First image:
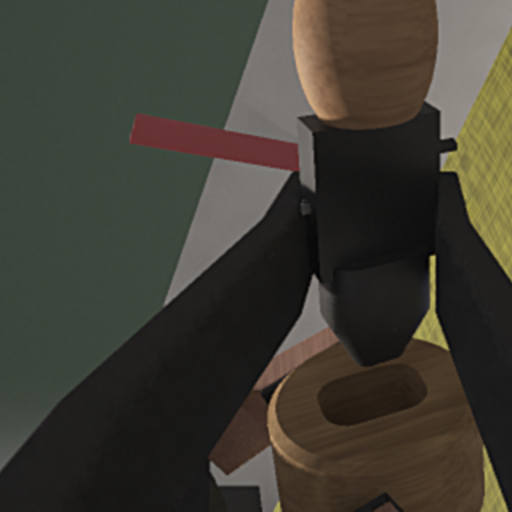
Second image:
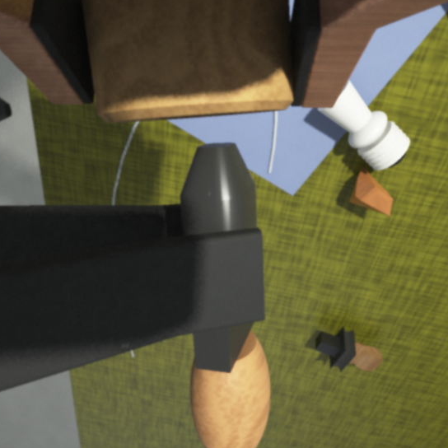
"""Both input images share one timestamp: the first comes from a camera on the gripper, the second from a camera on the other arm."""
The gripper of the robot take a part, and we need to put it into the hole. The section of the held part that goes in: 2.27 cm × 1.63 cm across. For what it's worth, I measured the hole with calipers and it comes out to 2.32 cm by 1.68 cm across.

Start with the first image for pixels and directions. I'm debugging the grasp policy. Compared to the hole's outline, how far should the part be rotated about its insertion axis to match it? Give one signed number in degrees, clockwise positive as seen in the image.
5.1°
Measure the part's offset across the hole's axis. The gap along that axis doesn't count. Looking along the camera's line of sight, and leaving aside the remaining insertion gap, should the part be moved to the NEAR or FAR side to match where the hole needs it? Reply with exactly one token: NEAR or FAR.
NEAR
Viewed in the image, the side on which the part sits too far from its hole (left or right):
Right
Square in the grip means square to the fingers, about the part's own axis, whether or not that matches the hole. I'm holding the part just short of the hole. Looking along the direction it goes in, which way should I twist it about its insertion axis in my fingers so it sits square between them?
Clockwise
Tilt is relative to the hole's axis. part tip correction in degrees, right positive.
2.8
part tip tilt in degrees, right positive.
-2.8
